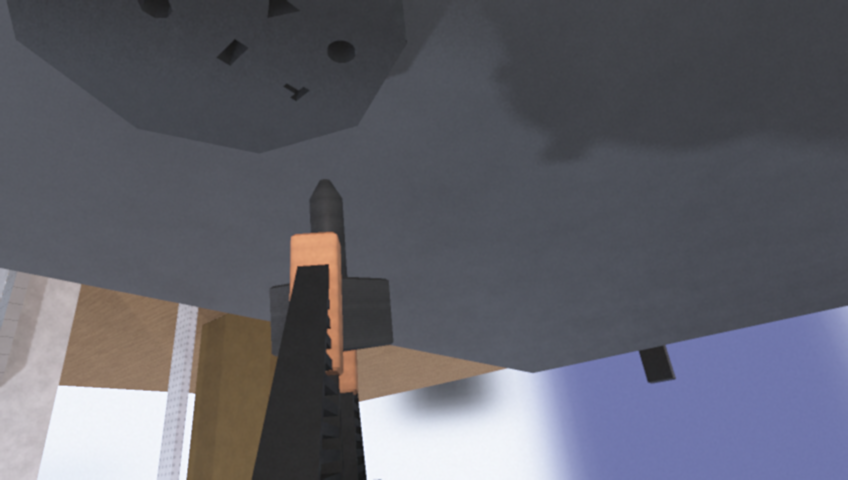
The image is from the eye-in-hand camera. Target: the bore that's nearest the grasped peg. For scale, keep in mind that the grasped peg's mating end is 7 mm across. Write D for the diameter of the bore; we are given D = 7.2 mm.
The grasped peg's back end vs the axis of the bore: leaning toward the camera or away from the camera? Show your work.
If it were straight, the grasped peg would be seen about 57° from end-on
It's seen about 73° from end-on
Its back end leans 73 - 57 = 16° away from the camera, so its tip points toward the camera
So: Away
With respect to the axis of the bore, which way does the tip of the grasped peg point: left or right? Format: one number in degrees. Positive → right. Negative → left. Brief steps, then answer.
Tip at (324, 180)
10 mm back along its center line: (327, 226)
If it were straight, that would be at (325, 221)
The difference has a component of 1.8 px right
At about 4.91 px/mm, that's 1.8 / 4.91 = 0.4 mm
Its back end leans asin(0.4 / 10) = 2° that way, so its tip points left
So: -2
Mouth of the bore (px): (341, 52)
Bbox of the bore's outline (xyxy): [326, 40, 355, 63]
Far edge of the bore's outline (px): (341, 63)
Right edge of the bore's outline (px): (355, 52)
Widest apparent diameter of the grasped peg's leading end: 10 px
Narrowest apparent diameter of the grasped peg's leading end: 3 px
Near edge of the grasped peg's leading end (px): (324, 179)
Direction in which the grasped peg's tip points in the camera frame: [-0.09, -0.98, 0.17]
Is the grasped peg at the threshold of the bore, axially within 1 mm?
No
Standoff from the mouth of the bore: 37.9 mm
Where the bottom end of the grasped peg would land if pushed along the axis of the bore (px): (323, 51)
